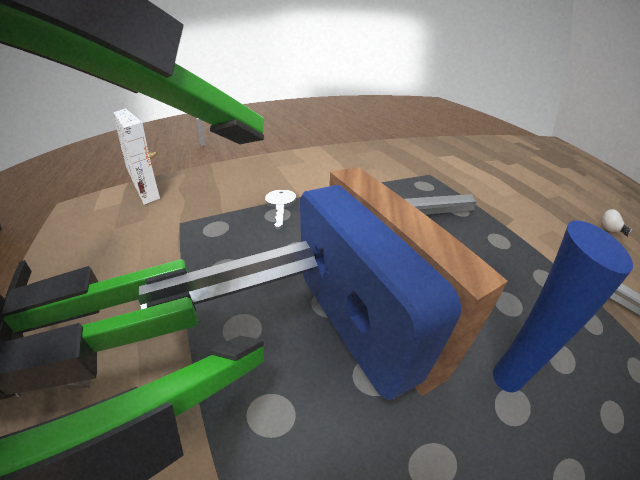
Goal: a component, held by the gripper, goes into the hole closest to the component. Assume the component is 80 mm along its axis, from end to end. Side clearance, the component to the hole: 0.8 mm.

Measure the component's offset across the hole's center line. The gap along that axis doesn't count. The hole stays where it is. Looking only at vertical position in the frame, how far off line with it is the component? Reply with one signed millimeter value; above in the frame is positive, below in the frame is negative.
+3 mm
